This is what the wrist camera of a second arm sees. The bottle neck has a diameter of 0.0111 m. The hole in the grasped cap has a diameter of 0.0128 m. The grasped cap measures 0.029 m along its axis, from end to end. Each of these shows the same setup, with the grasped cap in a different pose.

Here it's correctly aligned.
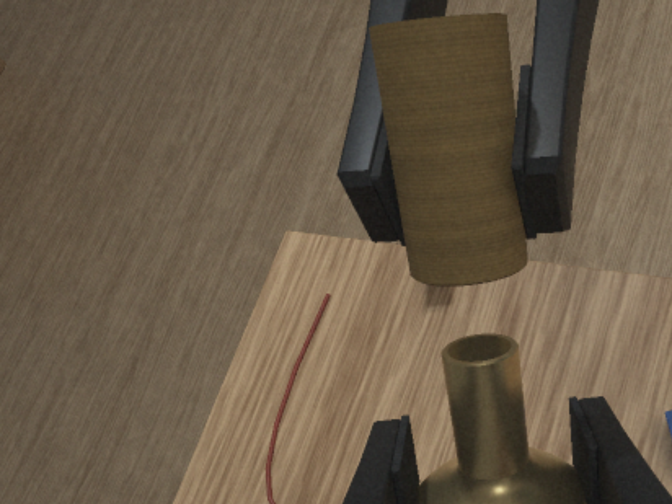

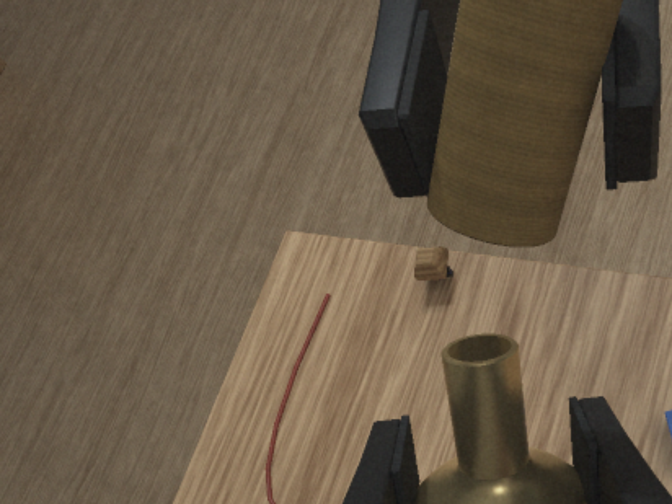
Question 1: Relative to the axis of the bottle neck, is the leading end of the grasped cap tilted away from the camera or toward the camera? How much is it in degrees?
away, 9°
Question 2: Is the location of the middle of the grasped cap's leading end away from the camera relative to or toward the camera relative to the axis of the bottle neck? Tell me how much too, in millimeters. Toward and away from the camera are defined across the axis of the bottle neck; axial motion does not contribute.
toward, 6.7 mm
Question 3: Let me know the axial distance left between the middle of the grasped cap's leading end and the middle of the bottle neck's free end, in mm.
19.4 mm

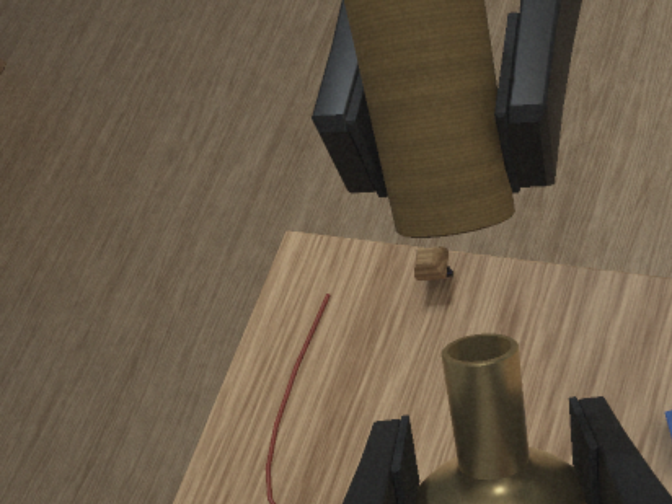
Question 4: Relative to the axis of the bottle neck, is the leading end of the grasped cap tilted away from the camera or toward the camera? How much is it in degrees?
toward, 1°
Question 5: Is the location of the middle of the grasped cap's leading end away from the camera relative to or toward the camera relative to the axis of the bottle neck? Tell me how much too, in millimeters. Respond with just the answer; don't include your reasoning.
away, 1.1 mm
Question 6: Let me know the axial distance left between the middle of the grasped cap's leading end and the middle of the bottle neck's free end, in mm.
17.8 mm

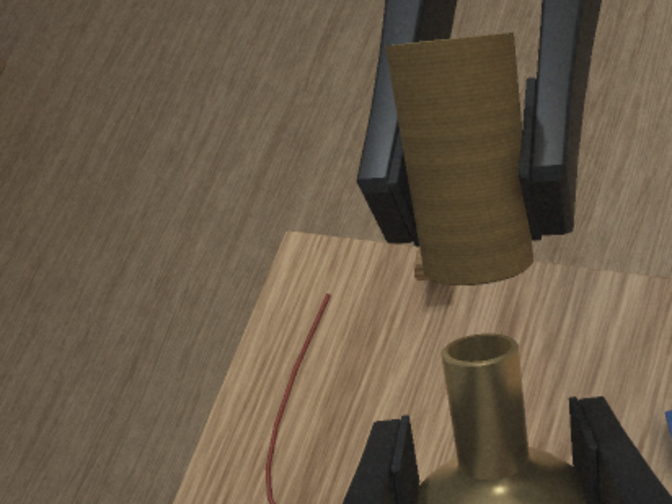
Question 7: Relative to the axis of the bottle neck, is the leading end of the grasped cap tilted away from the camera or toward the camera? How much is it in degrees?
away, 2°
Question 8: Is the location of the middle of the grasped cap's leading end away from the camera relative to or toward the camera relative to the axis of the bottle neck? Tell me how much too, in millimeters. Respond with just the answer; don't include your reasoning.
away, 6.1 mm
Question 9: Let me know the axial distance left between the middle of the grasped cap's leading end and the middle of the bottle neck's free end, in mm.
10.1 mm
